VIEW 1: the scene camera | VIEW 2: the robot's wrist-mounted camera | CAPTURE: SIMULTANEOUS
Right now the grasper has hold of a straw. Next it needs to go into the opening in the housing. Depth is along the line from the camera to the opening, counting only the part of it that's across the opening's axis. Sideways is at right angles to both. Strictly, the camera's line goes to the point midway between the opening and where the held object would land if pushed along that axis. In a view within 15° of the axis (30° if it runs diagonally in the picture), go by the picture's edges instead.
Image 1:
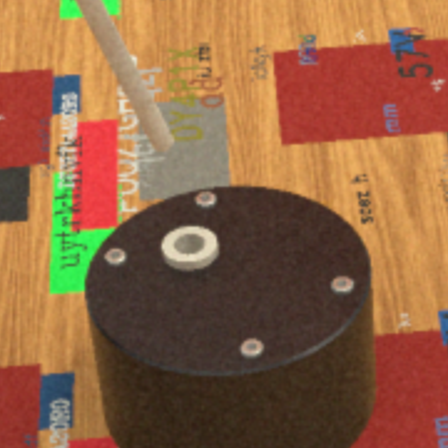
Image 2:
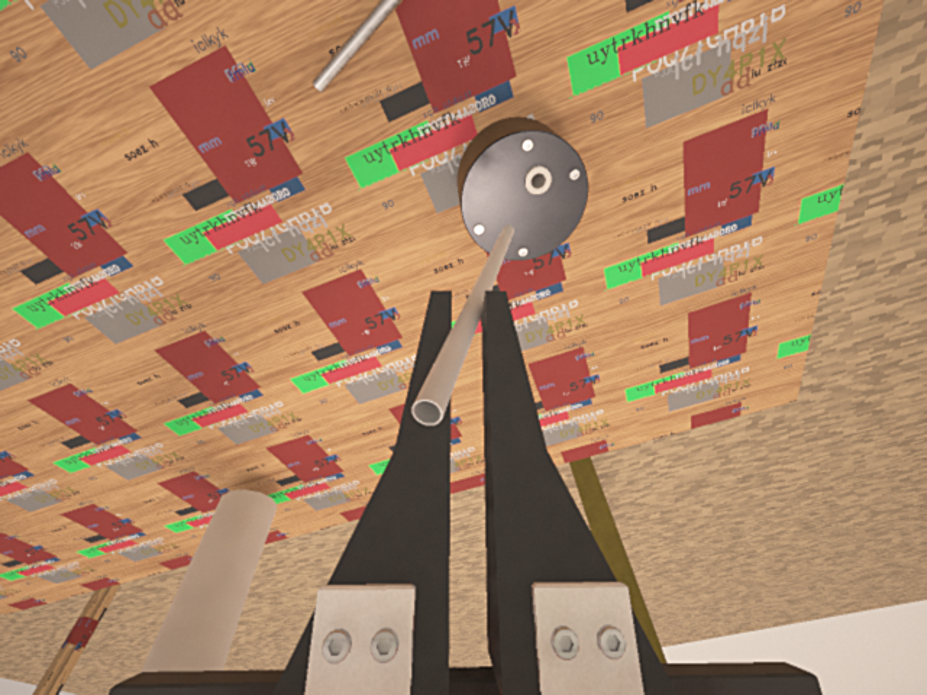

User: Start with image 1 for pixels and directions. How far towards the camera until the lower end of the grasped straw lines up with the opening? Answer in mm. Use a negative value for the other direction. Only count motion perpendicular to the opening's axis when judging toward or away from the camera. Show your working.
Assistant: Image 1: tip at (163, 143), opening at (189, 244)
Image 2: tip at (508, 230), opening at (538, 181)
Let g be the gap along the axis, d the offset away from image 1's camera, and s the offset to the right in image 1
s ≈ -3.9 mm
In image 1 it looks 26.9 mm out along the axis: 0.77 g + 0.64 d = 26.9
In image 2 it looks -25.3 mm across the axis (right is positive): 0.96 d - 0.29 s = -25.3
Solving: g = 57.8 mm, d = -27.5 mm
Final answer: -27.5
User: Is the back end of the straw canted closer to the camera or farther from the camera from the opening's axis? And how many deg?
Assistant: Closer, 10°
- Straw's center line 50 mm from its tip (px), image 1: (94, 12)
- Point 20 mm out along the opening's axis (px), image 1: (183, 190)
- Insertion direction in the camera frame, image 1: [0.02, 0.75, 0.66]
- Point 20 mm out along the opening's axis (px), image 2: (545, 191)
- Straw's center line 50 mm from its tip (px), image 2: (496, 257)
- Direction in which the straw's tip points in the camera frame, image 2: [0.19, -0.47, 0.86]
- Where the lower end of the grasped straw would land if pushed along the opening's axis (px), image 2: (494, 194)
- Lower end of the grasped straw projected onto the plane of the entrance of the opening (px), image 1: (183, 308)
